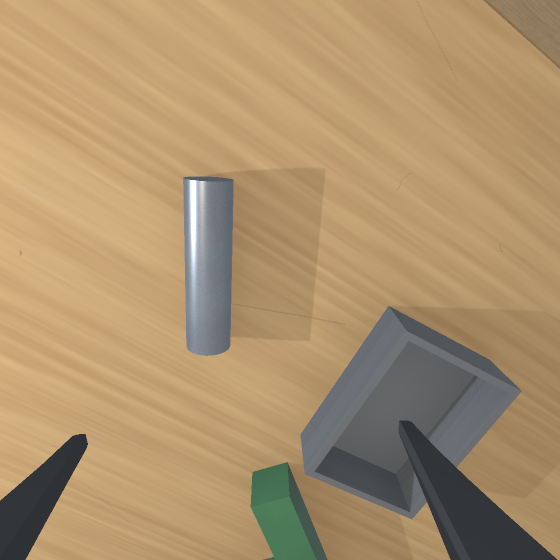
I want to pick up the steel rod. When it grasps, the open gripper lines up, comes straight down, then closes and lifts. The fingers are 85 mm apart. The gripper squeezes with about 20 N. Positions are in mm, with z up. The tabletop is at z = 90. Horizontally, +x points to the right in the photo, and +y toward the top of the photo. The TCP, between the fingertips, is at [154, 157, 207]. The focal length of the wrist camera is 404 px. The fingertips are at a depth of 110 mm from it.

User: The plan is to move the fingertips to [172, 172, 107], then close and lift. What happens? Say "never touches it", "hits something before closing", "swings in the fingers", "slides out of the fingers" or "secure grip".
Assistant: hits something before closing

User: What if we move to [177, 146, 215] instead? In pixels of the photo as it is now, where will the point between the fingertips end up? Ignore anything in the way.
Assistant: [330, 483]
